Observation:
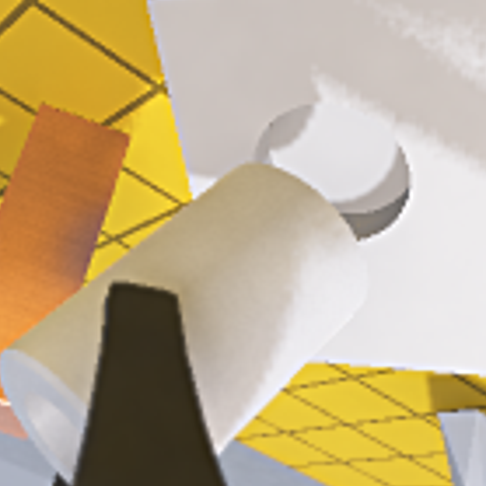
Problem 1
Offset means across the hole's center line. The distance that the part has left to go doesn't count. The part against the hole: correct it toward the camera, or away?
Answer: away
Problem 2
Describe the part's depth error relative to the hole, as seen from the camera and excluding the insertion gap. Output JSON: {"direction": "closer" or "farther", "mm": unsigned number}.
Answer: {"direction": "closer", "mm": 4}
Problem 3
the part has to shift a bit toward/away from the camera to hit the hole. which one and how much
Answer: away, 4 mm
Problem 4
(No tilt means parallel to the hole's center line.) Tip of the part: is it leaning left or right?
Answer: Right.
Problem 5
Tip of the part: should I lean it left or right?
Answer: Left.
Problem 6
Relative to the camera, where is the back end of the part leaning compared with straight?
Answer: Away from the camera
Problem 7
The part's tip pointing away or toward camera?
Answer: toward
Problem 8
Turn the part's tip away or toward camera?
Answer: away
